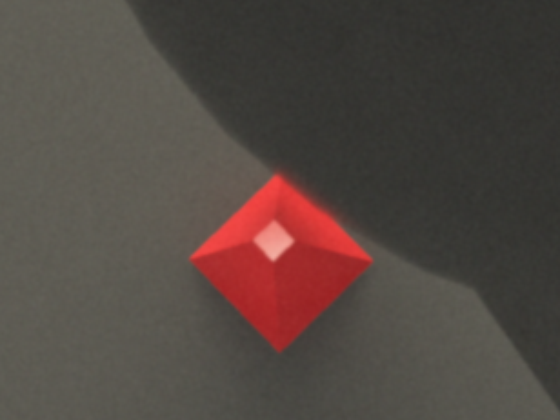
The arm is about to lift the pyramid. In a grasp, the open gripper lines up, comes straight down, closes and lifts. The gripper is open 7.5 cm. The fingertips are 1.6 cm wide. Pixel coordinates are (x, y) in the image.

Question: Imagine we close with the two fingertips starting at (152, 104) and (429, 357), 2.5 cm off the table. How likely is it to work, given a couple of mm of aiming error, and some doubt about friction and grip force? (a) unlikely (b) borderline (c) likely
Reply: c
